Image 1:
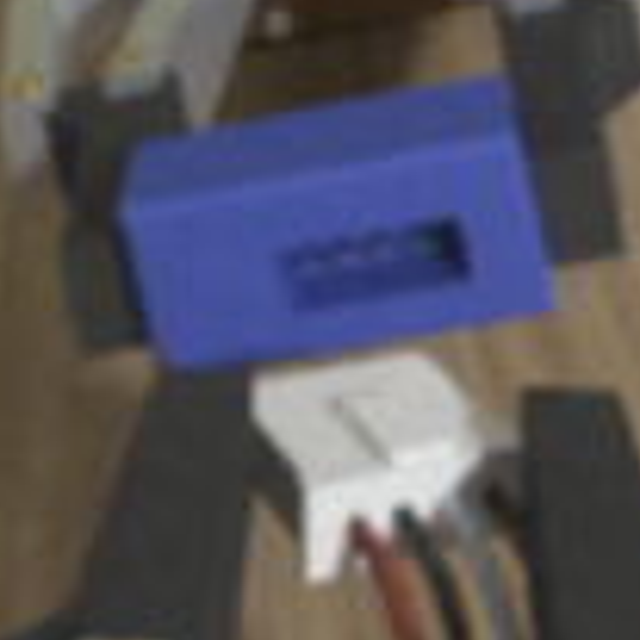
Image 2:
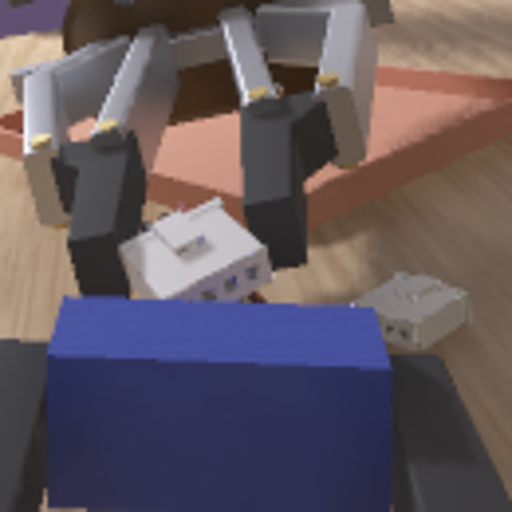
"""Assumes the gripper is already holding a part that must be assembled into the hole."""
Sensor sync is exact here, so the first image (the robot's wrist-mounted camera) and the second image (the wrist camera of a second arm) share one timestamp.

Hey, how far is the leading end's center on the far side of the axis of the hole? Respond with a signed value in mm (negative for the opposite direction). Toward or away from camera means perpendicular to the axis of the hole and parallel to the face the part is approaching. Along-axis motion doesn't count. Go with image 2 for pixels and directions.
0
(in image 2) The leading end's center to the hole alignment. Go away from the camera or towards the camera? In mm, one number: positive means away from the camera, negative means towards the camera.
0
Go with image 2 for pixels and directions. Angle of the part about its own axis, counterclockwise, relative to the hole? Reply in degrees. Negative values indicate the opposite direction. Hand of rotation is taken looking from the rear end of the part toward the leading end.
-15
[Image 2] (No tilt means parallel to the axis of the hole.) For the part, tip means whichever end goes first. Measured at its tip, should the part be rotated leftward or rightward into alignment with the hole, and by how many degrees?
Leftward, 27°
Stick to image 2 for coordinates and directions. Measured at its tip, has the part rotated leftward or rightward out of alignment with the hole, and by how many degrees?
Rightward, 27°
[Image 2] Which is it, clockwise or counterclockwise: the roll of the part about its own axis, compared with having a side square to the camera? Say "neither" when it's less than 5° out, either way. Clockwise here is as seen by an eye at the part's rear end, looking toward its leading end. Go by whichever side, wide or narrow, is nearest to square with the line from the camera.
Counterclockwise
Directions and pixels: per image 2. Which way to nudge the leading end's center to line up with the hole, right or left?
Left
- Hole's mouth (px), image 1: (372, 265)
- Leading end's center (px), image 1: (327, 404)
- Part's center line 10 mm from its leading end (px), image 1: (375, 456)
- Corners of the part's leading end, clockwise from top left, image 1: (229, 385), (421, 349), (421, 421), (229, 461)
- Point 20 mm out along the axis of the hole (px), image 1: (373, 381)
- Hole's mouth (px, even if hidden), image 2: (190, 372)
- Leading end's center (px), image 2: (220, 290)
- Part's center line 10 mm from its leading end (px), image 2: (193, 263)
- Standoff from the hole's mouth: 23 mm
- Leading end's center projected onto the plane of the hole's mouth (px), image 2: (220, 370)
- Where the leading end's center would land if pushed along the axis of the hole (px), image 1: (332, 270)
